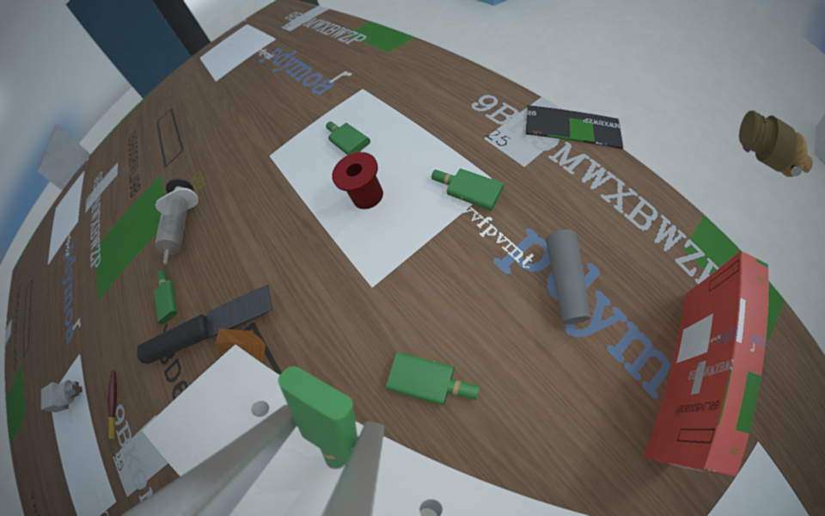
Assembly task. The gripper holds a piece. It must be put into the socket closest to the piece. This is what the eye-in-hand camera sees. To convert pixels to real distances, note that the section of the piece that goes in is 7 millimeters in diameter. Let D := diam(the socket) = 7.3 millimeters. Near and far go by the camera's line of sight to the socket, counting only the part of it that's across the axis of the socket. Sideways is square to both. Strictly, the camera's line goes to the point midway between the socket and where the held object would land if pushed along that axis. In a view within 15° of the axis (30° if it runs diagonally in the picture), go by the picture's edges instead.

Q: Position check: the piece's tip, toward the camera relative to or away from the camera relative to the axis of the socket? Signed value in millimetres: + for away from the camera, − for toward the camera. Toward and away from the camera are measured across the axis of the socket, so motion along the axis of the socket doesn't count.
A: -1

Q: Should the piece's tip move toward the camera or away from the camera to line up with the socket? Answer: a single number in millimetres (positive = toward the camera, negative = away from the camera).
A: -1
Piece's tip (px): (335, 459)
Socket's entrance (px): (335, 459)
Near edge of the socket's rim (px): (339, 468)
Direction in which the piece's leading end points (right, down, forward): [-0.06, 0.81, 0.58]
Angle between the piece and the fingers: 56°
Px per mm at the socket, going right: 2.9
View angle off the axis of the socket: 22°
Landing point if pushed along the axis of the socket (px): (336, 462)
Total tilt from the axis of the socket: 0°
